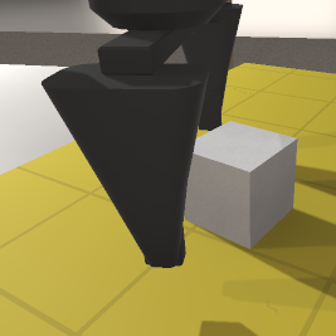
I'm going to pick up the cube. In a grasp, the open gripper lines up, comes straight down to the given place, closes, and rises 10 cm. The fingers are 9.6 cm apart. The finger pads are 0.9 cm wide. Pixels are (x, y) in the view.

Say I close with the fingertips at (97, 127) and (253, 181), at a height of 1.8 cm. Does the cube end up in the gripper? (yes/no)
no
